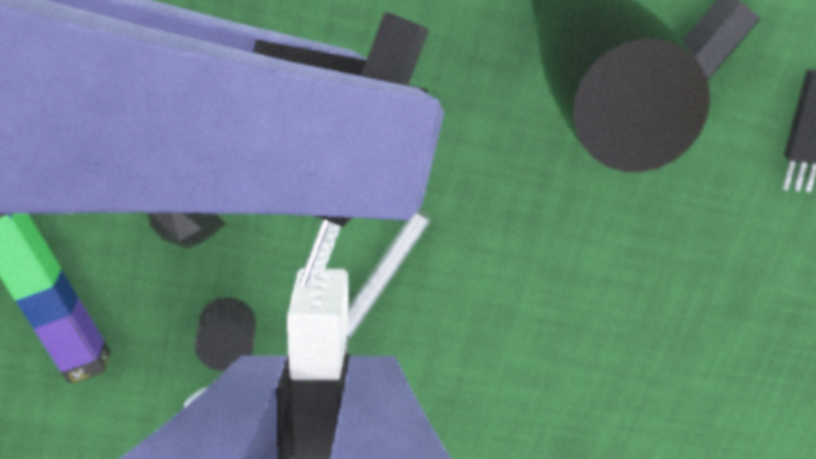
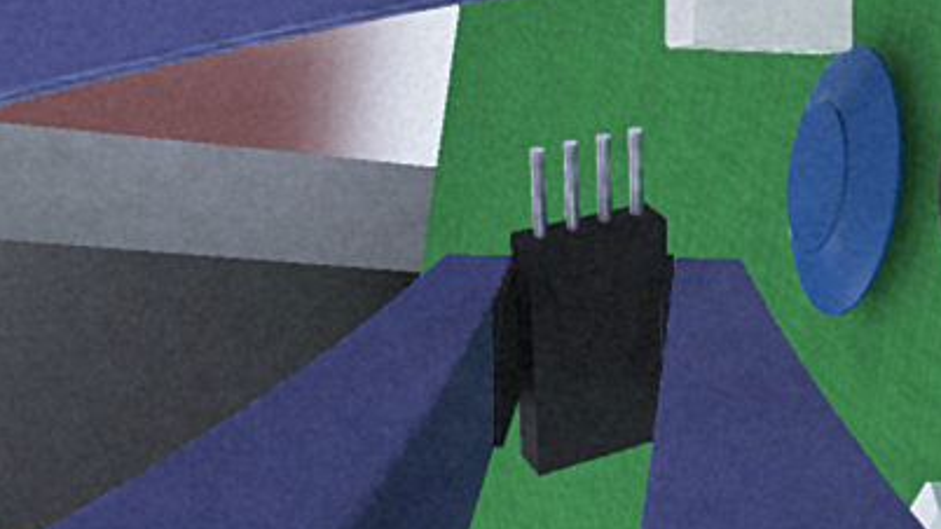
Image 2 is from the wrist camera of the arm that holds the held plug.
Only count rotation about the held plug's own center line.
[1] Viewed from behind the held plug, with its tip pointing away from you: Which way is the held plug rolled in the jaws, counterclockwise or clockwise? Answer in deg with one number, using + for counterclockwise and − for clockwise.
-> -30
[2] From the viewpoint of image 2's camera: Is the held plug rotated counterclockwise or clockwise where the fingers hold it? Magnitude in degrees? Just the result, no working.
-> Counterclockwise, 30°
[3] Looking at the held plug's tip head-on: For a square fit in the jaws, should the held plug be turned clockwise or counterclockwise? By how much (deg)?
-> Clockwise, 30°
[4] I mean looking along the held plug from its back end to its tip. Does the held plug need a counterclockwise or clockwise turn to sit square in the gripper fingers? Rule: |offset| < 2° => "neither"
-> Counterclockwise
